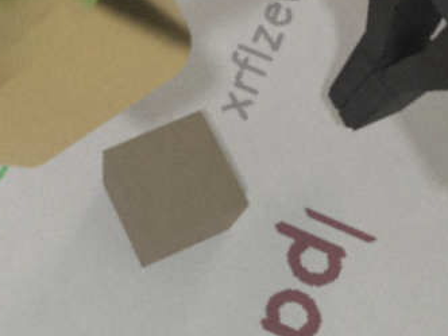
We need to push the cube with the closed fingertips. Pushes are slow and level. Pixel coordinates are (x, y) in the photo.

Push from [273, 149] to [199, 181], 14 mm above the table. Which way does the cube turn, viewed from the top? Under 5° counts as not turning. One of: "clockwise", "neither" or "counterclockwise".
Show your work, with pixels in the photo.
In the photo, it goes mostly left.
The center of mass is at [169, 193].
The push's line passes through the center of mass.
Pushing left, through the center of mass, slides it with almost no turn.
Answer: neither
